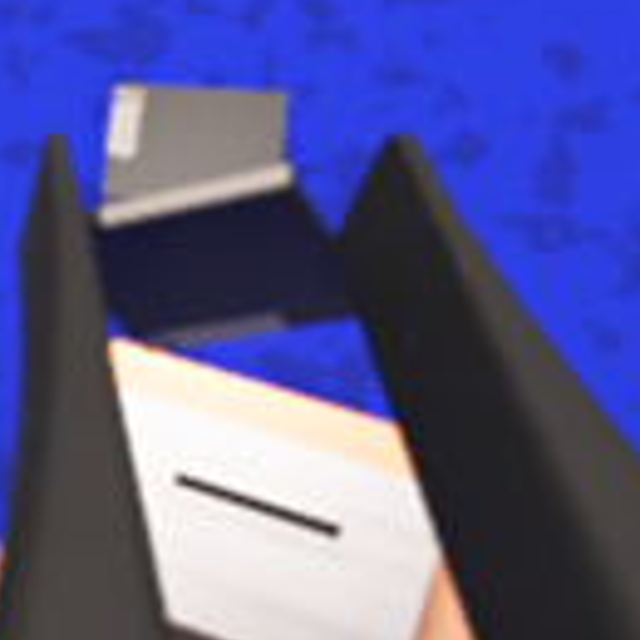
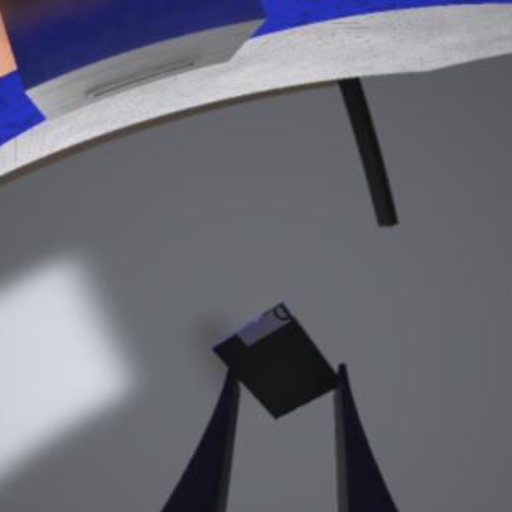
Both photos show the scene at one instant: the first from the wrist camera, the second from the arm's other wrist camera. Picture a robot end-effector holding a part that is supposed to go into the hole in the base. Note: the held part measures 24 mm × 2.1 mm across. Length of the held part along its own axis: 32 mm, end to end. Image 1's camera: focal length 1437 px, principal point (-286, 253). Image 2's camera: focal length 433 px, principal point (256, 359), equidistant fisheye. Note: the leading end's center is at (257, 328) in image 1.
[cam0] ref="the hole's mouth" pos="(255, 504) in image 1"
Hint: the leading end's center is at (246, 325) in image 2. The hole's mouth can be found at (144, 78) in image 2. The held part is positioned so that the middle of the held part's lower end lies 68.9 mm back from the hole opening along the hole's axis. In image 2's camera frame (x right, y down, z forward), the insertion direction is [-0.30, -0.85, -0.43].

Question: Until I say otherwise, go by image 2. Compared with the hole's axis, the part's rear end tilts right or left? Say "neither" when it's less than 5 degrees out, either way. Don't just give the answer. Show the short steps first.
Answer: Leading end at (246, 325)
30 mm back along its center line: (305, 397)
If it were straight, that would be at (277, 413)
The difference has a component of 31.3 px right
At about 3.31 px/mm, that's 31.3 / 3.31 = 9.5 mm
Its rear end leans asin(9.5 / 30) = 18° that way, so its leading end points left
So: right
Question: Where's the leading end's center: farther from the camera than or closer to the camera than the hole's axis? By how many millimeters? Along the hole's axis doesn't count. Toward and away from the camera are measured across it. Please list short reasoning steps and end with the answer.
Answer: Leading end at (246, 325), hole at (144, 78)
Gap along the axis ≈ 68.9 mm
Pushed straight in, it lands at (158, 79)
Its miss has a component of 5.4 px farther from the camera
Scale that way ≈ 0.97 px/mm
Offset = 5.4 / 0.97 = 5.6 mm
So: farther, 5.6 mm
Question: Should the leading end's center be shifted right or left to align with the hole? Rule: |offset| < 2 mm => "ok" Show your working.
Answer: Leading end at (246, 325), hole at (144, 78)
Gap along the axis ≈ 68.9 mm
Pushed straight in, it lands at (158, 79)
Its miss has a component of 12.5 px right
Scale that way ≈ 4.26 px/mm
Offset = 12.5 / 4.26 = 2.9 mm
So: left
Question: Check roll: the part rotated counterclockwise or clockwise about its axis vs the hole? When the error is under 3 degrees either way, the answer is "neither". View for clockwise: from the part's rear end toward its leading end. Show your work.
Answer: Across its leading end, its midline runs from (211, 347) to (283, 302)
Matched to the hole, that would run from (212, 354) to (279, 297)
So it's rolled about 23° counterclockwise
So: counterclockwise
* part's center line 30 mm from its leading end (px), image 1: (162, 212)
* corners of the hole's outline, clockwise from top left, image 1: (176, 469), (344, 525), (339, 542), (171, 484)
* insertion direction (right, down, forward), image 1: [0.30, 0.34, 0.89]
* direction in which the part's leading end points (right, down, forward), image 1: [0.57, 0.39, 0.72]
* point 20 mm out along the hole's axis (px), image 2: (171, 153)
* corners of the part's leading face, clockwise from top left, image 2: (212, 345), (283, 301), (283, 304), (211, 349)
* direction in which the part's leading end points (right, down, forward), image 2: [-0.58, -0.69, -0.44]
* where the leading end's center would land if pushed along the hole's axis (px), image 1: (239, 464)
